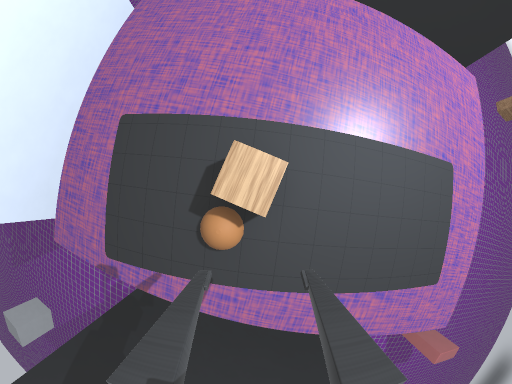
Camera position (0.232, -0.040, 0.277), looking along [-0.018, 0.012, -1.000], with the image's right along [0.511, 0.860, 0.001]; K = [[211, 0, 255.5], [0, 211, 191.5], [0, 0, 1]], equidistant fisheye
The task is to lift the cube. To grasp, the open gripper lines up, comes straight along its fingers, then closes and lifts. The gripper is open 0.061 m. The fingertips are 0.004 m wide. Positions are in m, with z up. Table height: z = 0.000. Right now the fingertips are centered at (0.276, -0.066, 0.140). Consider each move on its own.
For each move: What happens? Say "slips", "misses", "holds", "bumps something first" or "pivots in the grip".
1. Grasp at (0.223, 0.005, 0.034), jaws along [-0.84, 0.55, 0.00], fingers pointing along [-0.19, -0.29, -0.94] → slips
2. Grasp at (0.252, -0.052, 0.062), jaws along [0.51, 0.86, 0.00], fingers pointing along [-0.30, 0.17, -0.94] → misses
